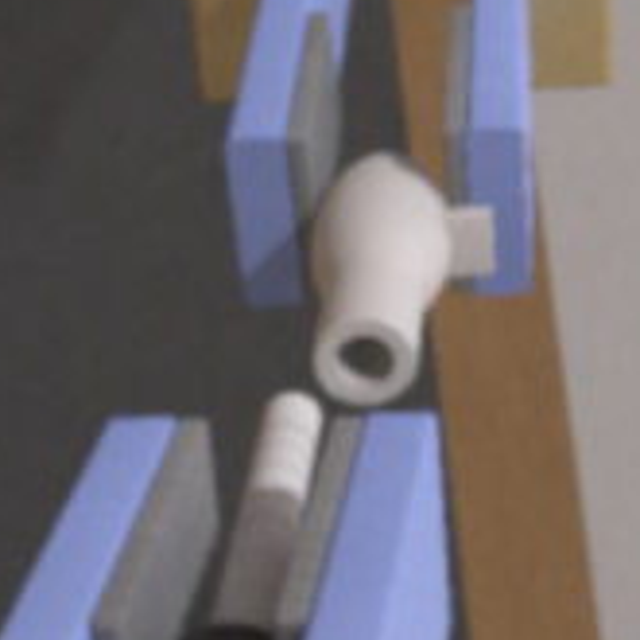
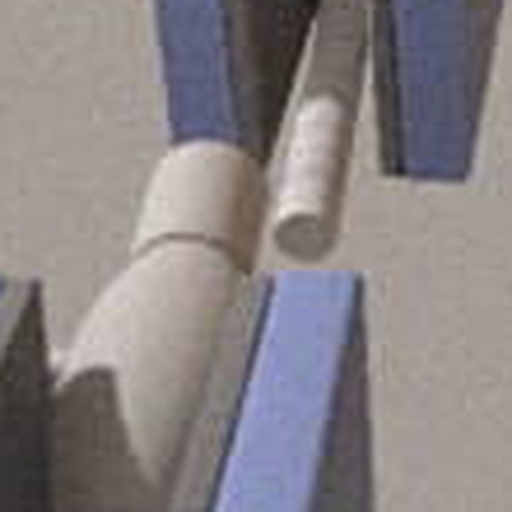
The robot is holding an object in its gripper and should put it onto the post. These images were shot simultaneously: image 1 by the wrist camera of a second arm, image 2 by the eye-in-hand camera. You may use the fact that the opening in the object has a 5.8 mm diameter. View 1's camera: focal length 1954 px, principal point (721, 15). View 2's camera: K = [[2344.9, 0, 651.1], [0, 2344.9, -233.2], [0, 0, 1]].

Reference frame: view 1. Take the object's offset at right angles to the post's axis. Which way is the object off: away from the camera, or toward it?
toward
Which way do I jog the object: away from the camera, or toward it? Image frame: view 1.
away
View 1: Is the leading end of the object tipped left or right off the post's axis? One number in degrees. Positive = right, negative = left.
1
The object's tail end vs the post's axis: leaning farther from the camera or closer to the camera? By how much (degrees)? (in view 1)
1 degree closer
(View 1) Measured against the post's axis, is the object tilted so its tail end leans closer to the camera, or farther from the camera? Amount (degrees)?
1 degree closer
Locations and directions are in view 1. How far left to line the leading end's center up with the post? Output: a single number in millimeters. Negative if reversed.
5.7
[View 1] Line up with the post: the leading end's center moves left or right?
Left
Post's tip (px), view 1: (292, 418)
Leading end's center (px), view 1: (364, 361)
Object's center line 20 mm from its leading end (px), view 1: (379, 264)
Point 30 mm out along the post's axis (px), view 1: (324, 275)
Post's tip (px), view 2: (305, 237)
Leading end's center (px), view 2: (211, 187)
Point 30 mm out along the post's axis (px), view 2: (255, 508)
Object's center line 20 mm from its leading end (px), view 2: (171, 353)
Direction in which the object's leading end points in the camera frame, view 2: [-0.02, -0.47, 0.89]
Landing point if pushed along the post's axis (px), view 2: (212, 185)
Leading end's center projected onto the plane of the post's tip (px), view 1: (364, 363)
